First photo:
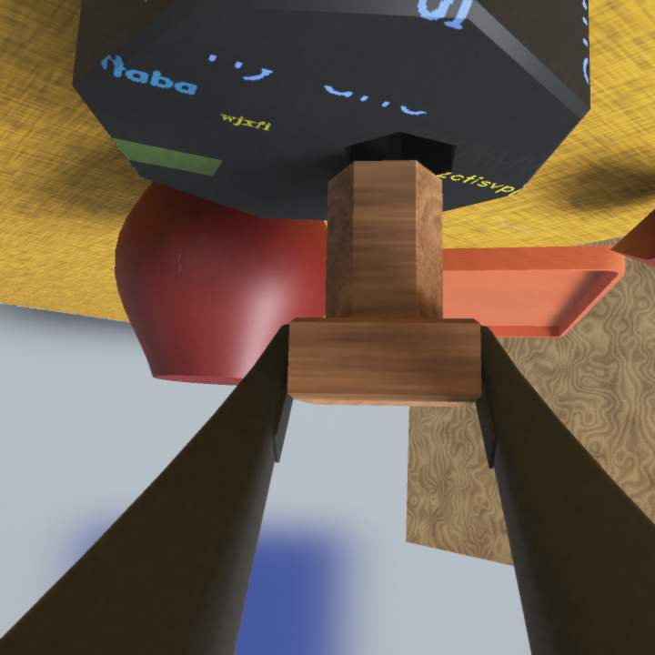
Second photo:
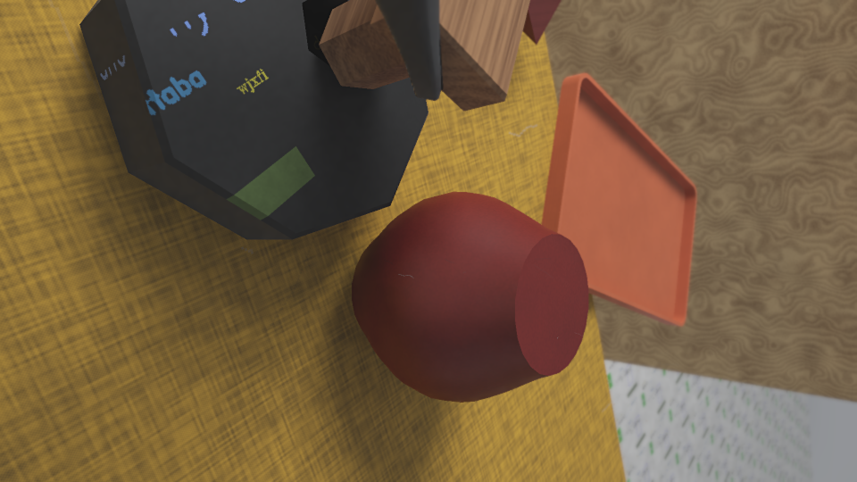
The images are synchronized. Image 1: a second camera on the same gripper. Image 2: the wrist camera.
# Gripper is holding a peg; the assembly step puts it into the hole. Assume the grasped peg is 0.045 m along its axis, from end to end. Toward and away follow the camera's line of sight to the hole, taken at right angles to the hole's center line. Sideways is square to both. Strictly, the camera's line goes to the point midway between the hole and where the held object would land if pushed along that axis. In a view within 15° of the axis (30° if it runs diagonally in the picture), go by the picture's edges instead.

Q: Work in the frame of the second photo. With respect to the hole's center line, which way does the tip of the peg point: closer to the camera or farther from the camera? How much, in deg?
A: closer, 1°
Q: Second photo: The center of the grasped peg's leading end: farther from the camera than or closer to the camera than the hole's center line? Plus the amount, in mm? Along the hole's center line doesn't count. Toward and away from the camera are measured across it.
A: farther, 0.8 mm
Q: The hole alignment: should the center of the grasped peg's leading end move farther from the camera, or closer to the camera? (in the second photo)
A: closer
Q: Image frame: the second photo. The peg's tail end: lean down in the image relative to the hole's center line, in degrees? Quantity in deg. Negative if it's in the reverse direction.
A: -1
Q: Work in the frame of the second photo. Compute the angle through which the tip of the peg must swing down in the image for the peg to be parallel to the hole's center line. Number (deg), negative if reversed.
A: -1
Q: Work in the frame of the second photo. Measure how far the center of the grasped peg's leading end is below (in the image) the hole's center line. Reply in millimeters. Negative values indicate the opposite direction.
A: 6.2
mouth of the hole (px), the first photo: [400, 159]
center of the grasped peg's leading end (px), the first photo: [384, 181]
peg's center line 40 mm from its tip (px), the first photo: [383, 376]
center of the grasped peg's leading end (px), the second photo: [353, 50]
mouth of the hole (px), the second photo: [337, 31]
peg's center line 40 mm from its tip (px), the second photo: [465, 3]
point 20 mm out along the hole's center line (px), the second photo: [385, 9]
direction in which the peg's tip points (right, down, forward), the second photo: [-0.73, 0.02, 0.69]
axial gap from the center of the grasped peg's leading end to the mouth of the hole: 2.2 mm
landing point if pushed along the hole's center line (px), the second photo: [348, 52]
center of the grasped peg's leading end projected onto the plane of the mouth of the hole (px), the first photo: [384, 171]
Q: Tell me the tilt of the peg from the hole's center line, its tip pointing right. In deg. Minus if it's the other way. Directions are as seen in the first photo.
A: -1
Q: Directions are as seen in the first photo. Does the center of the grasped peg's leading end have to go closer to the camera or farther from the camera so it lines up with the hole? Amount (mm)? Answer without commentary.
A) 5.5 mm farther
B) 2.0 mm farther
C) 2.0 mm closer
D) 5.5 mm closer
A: D
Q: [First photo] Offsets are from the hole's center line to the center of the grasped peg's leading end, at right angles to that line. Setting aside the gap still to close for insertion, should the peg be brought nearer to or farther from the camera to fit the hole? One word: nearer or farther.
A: nearer
